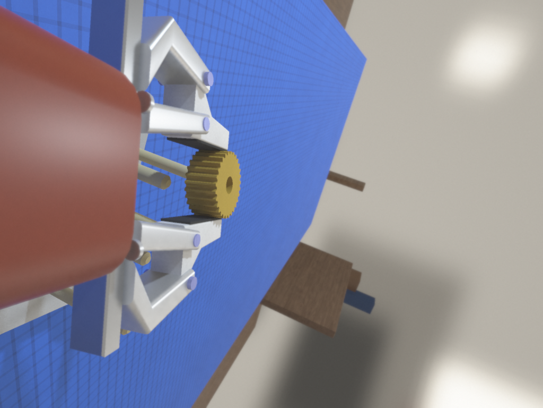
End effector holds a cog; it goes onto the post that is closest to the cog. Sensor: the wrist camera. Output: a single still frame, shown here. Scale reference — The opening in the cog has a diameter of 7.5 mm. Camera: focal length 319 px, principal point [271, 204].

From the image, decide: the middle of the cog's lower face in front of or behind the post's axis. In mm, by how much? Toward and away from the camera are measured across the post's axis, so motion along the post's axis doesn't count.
2.9 mm behind
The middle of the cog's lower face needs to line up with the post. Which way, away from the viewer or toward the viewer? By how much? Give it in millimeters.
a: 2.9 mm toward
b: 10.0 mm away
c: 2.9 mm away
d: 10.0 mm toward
a
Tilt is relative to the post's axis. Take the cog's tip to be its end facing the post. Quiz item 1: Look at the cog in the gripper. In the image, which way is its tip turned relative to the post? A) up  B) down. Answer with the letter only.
B
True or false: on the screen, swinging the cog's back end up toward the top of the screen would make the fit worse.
True
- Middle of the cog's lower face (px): [200, 182]
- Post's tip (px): [168, 183]
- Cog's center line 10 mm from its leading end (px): [222, 184]
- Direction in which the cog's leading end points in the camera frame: [-0.97, -0.10, 0.23]
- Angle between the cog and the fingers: 90°
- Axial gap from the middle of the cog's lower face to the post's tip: 12.4 mm
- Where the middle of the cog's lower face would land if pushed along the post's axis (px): [176, 173]
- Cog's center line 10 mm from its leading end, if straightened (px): [221, 190]
